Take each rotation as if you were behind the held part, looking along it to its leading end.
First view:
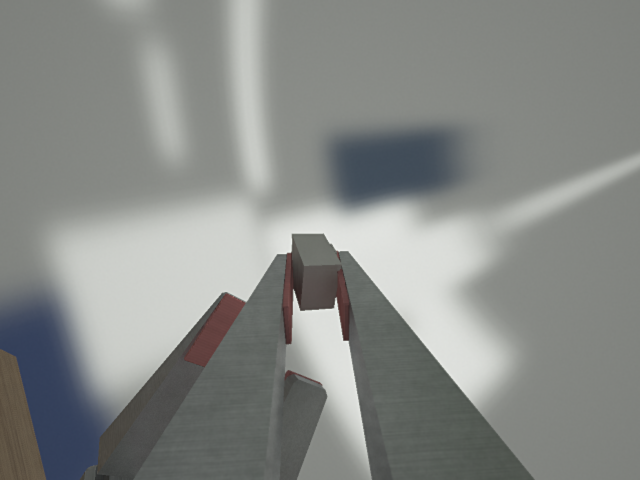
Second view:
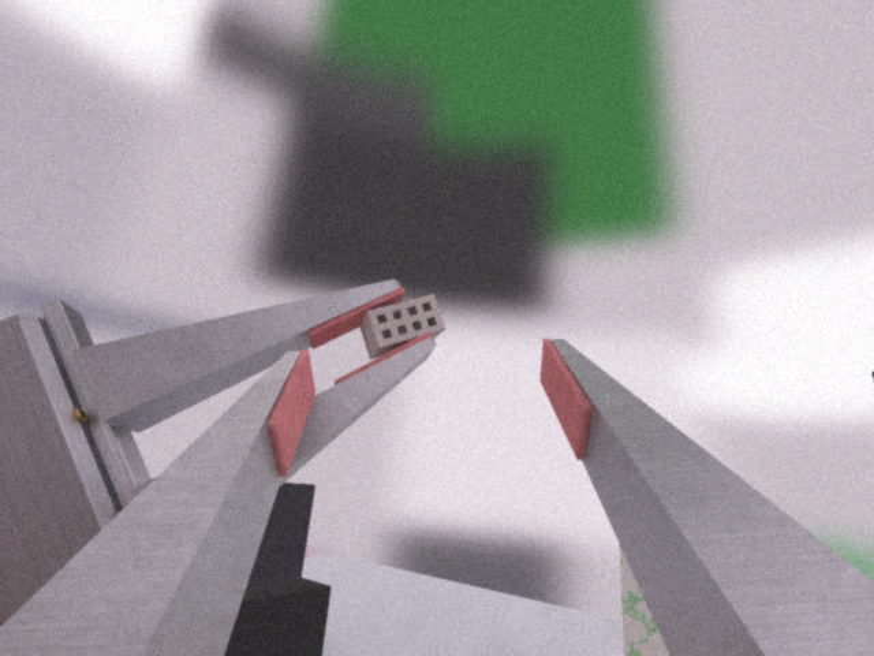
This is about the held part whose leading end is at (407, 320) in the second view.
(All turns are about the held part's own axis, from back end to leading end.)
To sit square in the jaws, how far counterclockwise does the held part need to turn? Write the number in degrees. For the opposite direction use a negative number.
-11
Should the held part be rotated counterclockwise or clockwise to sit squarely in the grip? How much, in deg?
clockwise, 11 deg
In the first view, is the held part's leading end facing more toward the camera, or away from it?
away
